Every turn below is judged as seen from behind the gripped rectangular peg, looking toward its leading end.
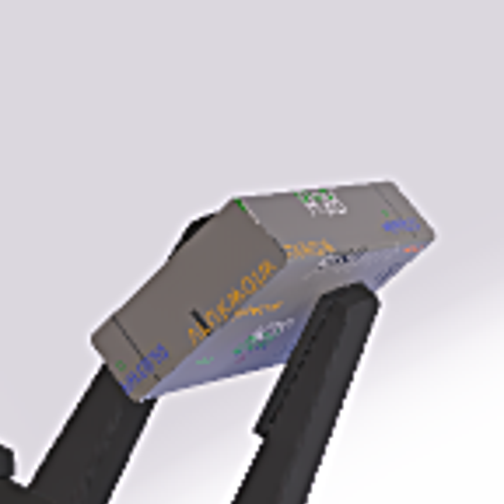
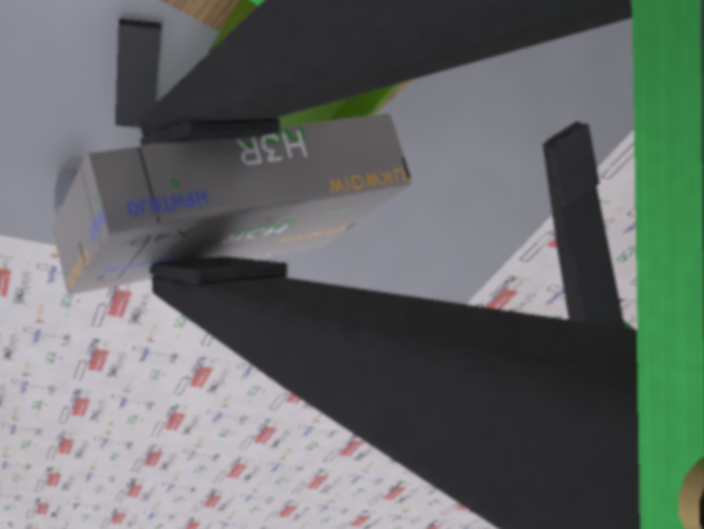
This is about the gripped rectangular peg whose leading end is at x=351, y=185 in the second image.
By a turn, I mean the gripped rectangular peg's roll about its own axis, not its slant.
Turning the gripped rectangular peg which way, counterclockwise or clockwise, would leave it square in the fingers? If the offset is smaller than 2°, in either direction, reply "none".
clockwise
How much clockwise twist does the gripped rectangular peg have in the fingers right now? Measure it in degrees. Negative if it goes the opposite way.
-19
